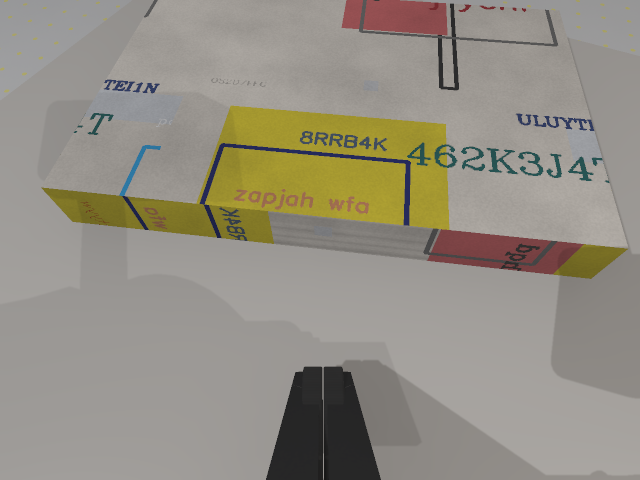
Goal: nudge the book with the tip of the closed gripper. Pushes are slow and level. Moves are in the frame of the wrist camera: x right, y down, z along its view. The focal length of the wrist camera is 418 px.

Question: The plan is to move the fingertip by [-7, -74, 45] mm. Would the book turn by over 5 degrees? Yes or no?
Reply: Yes
